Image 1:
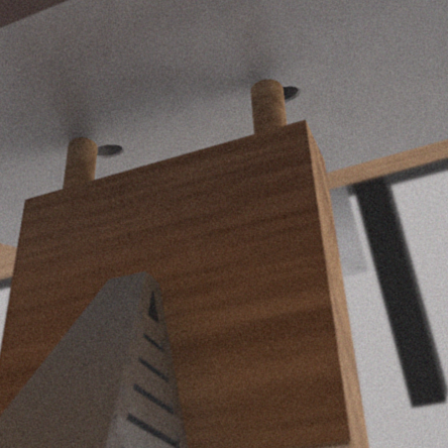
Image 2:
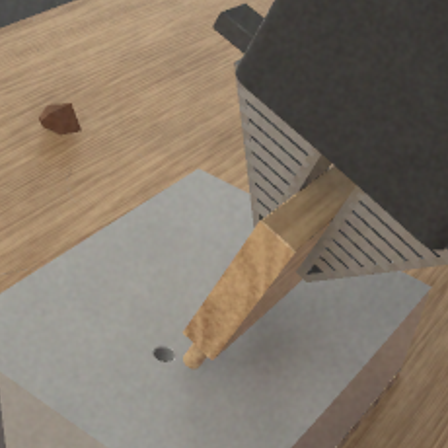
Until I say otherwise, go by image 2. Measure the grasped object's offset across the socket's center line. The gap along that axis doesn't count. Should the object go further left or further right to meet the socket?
left

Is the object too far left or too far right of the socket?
right

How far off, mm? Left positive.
-8.1 mm

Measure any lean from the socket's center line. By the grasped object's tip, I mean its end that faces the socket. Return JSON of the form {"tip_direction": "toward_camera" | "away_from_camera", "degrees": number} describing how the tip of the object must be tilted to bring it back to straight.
{"tip_direction": "toward_camera", "degrees": 7.5}

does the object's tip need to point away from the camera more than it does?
no

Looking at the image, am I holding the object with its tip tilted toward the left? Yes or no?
Yes

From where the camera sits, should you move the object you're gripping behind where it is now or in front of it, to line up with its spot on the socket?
Behind
